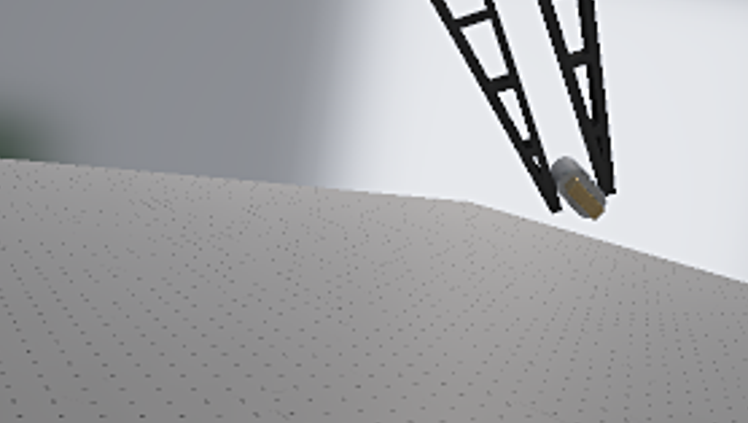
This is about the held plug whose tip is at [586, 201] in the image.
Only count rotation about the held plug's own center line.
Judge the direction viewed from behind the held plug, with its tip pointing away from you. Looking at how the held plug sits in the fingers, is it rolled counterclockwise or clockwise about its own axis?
clockwise
